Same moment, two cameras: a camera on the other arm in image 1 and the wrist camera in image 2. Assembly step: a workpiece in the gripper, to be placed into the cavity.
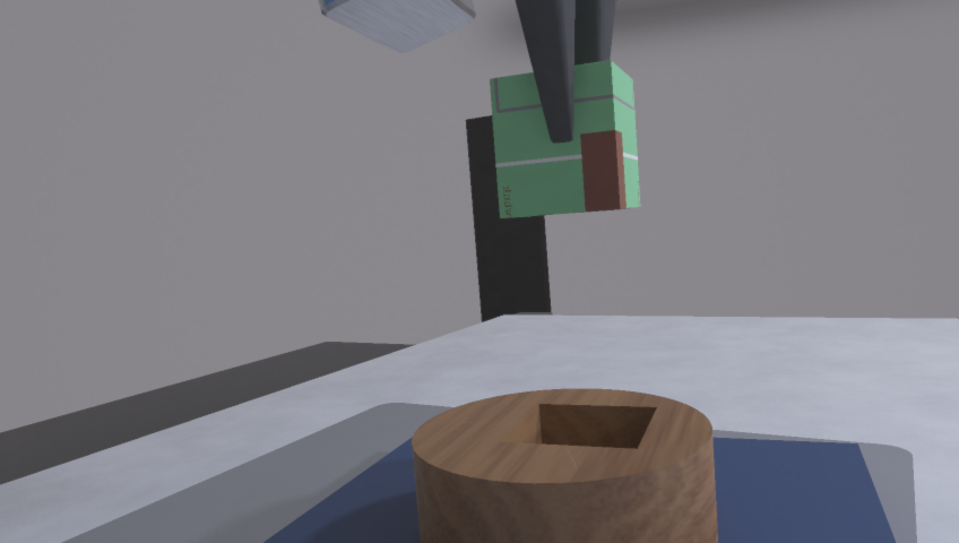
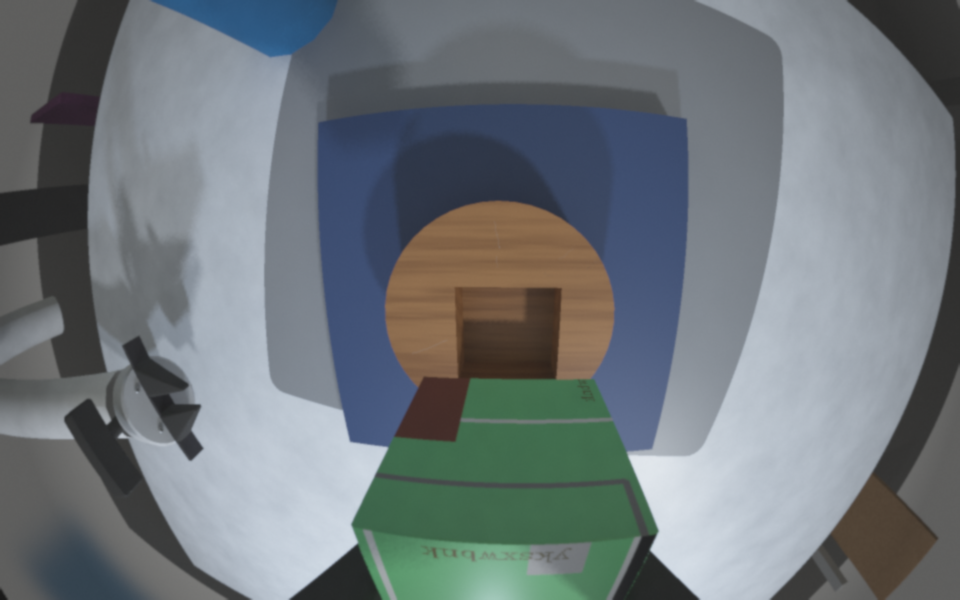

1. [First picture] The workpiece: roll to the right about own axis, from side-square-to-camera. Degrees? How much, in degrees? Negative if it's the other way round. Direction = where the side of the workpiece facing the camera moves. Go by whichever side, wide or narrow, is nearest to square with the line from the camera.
-14
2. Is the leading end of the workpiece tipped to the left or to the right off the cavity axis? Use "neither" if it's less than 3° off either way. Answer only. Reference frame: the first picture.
neither
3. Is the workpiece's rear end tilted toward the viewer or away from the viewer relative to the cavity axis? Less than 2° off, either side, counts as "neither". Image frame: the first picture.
neither
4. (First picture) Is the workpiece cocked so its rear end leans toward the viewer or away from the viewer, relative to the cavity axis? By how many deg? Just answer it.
0°
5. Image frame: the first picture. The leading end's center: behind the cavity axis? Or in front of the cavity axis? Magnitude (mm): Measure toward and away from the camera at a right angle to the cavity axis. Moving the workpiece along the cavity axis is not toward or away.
behind, 0.4 mm
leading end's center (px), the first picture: (573, 212)
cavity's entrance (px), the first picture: (582, 423)
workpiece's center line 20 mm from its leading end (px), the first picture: (569, 155)
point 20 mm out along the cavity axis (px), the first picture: (578, 369)
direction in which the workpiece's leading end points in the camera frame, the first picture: [0.08, 0.99, 0.08]
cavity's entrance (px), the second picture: (507, 338)
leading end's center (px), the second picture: (507, 446)
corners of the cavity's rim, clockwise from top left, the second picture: (454, 286), (561, 287), (556, 383), (458, 382)
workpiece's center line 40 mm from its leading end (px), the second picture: (502, 577)
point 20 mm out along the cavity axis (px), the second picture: (507, 355)
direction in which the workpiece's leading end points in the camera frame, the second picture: [0.06, -0.23, 0.97]
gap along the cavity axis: 76.6 mm
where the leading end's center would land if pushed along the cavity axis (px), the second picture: (509, 341)
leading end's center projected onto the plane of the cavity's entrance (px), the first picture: (587, 423)
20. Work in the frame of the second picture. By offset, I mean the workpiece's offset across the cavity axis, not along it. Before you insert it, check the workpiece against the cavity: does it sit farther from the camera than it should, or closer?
Farther
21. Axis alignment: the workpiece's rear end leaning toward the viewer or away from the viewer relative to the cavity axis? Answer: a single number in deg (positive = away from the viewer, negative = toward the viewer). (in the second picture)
0
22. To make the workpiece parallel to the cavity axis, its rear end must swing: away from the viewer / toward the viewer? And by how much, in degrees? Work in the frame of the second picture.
0°
